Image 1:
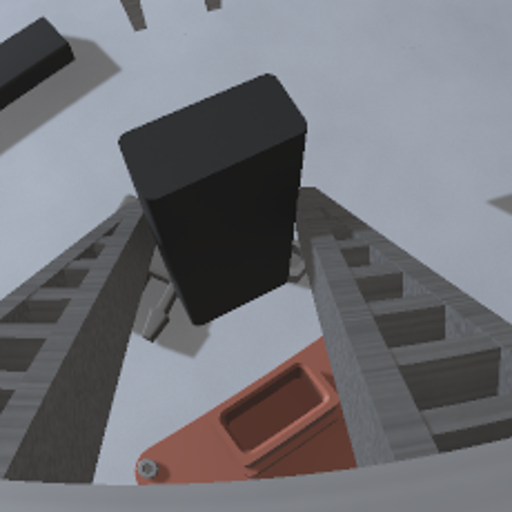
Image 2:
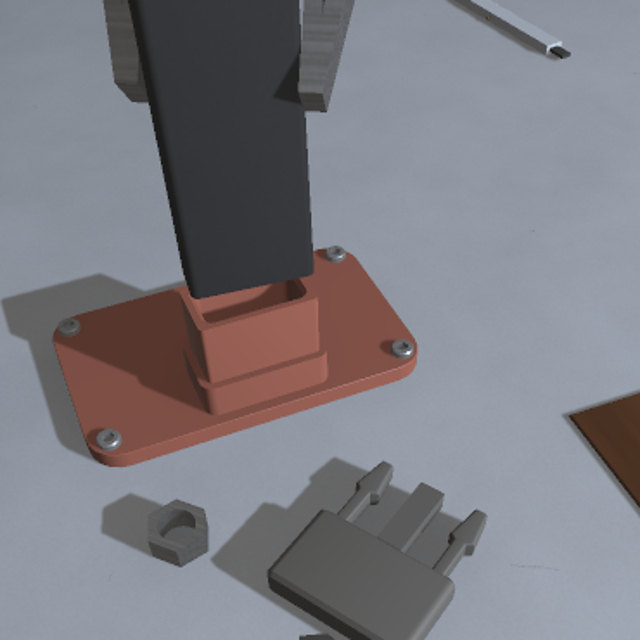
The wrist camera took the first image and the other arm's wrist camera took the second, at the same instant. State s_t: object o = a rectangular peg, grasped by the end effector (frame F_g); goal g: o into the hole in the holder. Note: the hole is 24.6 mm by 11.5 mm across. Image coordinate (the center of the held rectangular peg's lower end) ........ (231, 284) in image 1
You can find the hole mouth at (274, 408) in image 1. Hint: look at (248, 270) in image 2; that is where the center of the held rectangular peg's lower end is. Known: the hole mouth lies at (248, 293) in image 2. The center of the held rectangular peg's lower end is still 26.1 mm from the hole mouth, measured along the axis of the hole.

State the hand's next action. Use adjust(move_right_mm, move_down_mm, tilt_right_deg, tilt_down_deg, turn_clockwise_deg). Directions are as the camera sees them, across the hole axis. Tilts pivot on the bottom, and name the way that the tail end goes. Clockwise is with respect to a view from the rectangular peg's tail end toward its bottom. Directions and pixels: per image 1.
adjust(9.7, 24.3, -2, -2, -6)
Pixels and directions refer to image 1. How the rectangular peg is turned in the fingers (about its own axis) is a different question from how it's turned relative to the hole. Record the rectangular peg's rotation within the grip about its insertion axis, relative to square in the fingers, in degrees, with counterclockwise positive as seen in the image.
+23°
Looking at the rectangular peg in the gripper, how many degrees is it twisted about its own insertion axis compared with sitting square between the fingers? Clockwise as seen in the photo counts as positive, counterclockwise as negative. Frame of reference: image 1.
-23°
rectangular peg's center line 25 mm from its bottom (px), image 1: (226, 243)
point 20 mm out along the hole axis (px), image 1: (273, 394)
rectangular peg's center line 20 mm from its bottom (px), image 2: (235, 173)
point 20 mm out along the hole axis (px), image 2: (239, 219)
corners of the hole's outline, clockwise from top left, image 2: (191, 292), (287, 266), (304, 293), (206, 321)
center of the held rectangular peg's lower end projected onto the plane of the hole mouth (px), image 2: (258, 368)
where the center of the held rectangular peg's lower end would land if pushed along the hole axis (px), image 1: (239, 317)
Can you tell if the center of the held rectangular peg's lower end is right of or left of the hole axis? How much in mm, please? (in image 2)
1 mm right
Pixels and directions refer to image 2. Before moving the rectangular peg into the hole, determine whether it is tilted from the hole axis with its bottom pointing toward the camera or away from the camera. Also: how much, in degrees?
2 degrees toward
